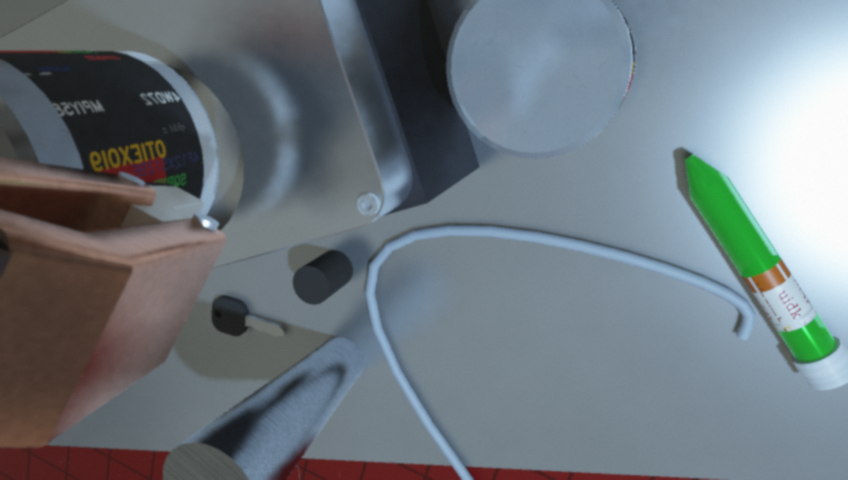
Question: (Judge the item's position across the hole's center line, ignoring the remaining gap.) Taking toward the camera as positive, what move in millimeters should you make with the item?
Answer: -5.6 mm
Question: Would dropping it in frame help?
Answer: Yes
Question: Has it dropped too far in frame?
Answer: No
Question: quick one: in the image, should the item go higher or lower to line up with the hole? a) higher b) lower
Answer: b
